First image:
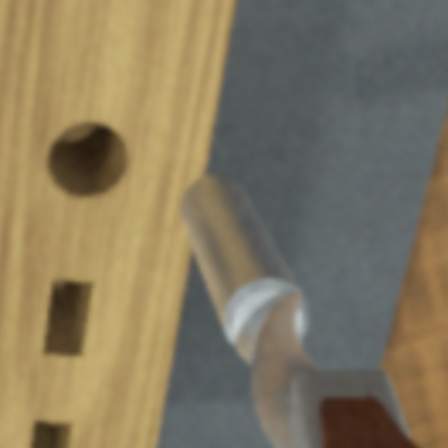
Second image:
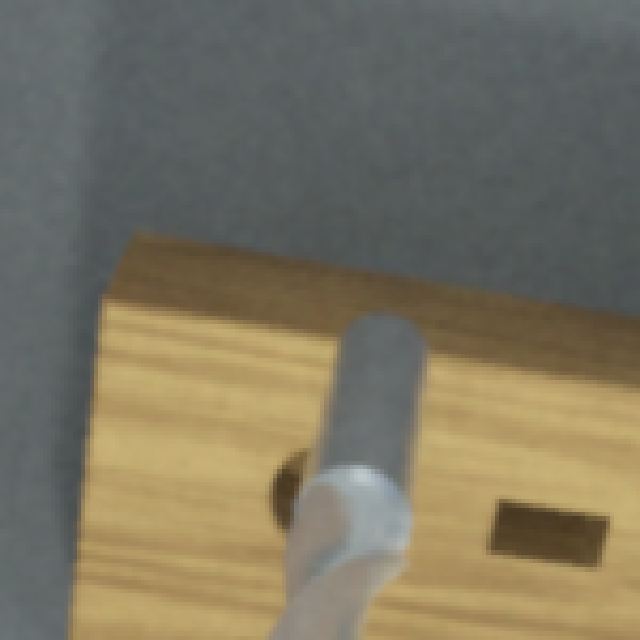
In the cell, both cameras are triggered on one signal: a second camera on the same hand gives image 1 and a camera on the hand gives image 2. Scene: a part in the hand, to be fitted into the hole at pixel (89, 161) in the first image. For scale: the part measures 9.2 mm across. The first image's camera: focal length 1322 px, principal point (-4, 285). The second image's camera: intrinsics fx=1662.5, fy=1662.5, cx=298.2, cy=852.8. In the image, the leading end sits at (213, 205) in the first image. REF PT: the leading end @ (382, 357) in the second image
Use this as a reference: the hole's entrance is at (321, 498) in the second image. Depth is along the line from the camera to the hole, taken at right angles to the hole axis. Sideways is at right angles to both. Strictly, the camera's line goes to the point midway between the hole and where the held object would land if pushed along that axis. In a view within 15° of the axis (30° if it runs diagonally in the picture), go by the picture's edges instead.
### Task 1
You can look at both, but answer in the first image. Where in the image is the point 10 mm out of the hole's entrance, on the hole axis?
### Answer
(99, 189)

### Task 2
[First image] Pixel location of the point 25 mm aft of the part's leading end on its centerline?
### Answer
(243, 269)

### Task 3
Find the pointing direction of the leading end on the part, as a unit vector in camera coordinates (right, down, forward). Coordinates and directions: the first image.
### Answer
[0.01, -0.36, 0.93]

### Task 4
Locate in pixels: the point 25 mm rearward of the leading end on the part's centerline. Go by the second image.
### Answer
(365, 451)

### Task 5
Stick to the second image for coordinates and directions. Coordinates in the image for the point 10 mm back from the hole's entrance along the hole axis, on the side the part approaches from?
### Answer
(323, 530)

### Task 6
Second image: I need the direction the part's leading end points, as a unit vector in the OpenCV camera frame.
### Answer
[0.10, -0.56, 0.82]

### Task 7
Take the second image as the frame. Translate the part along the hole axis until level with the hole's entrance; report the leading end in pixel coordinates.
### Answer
(380, 343)

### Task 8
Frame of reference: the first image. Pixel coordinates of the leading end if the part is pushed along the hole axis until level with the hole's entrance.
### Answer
(204, 189)

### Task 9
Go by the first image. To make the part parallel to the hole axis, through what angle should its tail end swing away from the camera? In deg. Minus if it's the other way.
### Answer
7

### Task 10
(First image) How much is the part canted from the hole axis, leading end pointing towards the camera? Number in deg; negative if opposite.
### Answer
-7

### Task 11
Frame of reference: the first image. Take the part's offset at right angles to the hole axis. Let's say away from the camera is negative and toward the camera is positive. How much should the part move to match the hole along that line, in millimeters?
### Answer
+11.3 mm

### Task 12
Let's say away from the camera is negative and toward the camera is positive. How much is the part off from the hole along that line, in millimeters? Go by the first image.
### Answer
-11.3 mm

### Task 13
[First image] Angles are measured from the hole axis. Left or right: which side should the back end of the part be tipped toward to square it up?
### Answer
Right

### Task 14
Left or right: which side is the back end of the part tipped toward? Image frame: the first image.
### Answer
Left

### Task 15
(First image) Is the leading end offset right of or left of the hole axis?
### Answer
right
